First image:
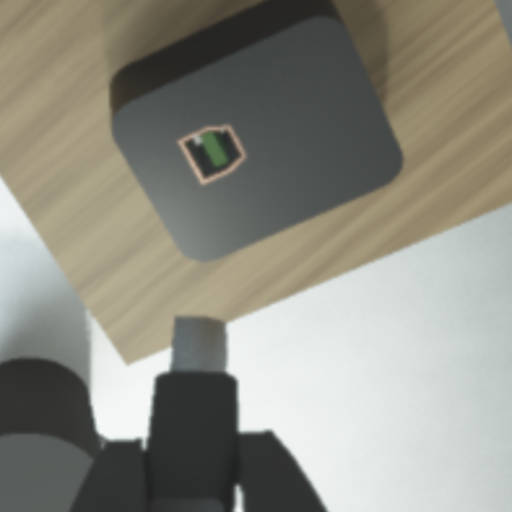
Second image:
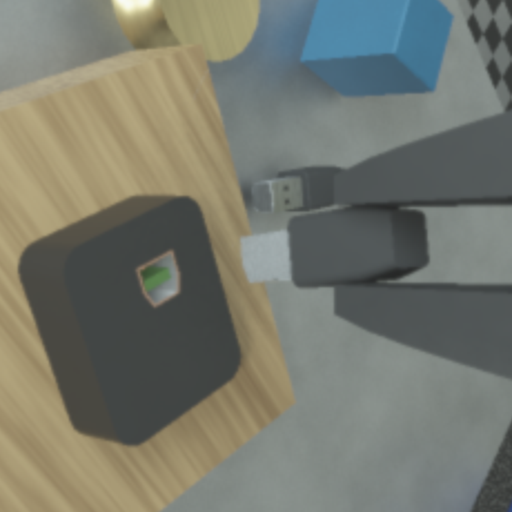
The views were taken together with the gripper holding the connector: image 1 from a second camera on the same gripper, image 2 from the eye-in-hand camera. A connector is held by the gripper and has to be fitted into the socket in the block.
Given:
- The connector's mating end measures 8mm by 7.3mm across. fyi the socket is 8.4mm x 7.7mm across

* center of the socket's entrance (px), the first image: [214, 151]
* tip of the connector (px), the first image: [202, 336]
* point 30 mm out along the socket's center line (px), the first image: [236, 259]
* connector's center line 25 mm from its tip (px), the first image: [191, 477]
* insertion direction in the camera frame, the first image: [-0.07, -0.48, 0.87]
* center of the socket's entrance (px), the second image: [160, 279]
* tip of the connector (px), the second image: [259, 260]
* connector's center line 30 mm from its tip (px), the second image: [402, 239]
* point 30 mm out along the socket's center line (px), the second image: [276, 290]
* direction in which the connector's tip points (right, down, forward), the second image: [-0.78, 0.11, 0.62]
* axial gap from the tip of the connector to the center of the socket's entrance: 34.6 mm
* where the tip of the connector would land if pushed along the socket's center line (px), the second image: [122, 250]
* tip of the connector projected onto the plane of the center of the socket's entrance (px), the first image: [182, 202]
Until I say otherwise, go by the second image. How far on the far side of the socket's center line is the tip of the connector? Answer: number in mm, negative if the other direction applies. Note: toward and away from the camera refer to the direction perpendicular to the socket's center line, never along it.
-9.7
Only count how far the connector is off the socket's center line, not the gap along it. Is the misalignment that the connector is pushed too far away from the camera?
No
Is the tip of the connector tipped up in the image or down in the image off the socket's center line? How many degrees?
down, 8°
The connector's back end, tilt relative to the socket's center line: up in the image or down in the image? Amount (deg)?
up, 8°
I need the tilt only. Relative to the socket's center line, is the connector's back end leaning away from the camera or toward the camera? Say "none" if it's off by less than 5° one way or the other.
none
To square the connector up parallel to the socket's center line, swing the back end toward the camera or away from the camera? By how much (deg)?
away, 4°
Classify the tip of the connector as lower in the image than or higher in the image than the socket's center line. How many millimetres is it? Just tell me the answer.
higher, 4.9 mm
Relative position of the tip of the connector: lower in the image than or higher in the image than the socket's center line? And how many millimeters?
higher, 4.9 mm
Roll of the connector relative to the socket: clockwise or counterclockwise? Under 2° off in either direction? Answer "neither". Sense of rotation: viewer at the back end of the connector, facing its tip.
clockwise
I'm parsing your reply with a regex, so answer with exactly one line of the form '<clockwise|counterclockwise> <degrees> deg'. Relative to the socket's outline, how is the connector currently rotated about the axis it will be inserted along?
clockwise 23 deg
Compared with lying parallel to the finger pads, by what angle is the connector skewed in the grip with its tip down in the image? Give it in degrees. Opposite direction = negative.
6
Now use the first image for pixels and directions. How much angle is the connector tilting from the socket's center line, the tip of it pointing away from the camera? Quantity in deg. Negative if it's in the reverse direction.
-2
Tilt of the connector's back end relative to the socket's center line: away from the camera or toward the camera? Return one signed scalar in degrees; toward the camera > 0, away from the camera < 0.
-2
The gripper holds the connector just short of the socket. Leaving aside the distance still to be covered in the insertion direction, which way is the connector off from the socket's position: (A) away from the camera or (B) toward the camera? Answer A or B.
A
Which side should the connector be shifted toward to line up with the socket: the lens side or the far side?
the lens side
